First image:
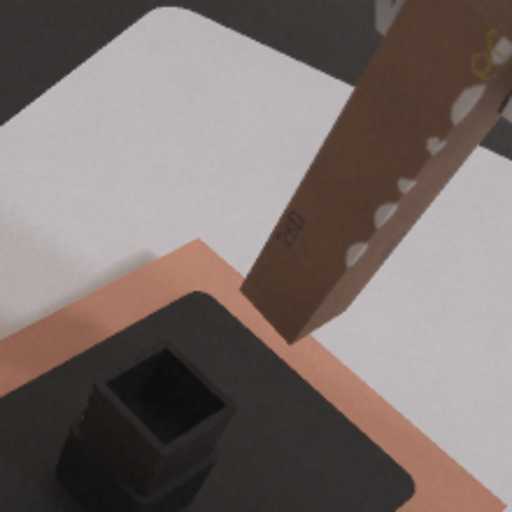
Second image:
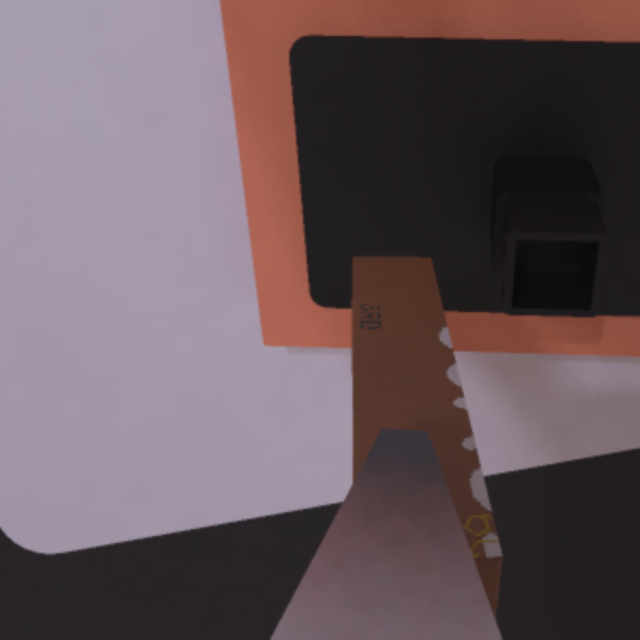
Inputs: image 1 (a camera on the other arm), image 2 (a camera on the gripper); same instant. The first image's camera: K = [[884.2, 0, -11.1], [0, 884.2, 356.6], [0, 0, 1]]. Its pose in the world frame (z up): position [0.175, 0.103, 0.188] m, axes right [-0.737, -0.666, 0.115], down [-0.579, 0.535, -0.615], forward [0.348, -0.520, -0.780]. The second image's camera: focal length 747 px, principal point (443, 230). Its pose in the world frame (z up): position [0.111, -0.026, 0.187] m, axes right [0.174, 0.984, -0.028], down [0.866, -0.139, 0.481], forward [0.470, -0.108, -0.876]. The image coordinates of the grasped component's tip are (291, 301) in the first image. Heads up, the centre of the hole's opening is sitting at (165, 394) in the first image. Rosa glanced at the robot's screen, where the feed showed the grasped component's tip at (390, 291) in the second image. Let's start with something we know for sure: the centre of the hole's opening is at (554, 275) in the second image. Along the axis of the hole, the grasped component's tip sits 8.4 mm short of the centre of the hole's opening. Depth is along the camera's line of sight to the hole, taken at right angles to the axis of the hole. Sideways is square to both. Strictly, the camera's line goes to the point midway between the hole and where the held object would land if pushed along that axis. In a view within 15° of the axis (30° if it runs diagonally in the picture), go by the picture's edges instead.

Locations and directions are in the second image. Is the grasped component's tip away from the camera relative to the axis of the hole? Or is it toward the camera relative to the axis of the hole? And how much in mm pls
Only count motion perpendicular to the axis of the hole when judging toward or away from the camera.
toward, 1.7 mm
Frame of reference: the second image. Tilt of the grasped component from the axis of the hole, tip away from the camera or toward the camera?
away
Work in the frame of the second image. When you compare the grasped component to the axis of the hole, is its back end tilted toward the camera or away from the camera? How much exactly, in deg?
toward, 6°
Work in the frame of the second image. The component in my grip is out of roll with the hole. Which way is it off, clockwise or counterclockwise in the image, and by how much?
Clockwise, by 3°.
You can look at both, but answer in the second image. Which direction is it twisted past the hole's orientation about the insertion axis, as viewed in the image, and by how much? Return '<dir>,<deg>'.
clockwise,3
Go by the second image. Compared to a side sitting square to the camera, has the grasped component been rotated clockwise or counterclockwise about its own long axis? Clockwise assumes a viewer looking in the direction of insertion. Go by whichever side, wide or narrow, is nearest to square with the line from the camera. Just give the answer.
clockwise
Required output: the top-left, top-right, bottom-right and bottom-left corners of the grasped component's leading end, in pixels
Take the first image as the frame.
(240, 291), (292, 260), (342, 311), (289, 344)
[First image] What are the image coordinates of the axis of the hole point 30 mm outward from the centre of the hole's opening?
(207, 304)
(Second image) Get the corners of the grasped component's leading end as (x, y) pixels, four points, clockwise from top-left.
(354, 258), (428, 258), (425, 322), (353, 323)
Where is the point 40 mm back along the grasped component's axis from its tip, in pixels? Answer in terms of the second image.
(401, 392)
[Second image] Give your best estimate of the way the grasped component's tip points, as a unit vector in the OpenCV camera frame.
[-0.11, -0.39, 0.92]
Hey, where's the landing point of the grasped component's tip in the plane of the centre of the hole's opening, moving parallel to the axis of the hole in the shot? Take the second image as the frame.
(393, 272)
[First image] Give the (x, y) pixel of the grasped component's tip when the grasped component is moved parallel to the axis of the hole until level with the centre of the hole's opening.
(277, 324)
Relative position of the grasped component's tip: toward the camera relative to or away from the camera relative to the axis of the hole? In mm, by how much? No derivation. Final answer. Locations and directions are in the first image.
away, 35.3 mm
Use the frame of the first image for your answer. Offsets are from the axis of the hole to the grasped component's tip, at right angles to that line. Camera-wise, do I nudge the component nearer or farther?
nearer
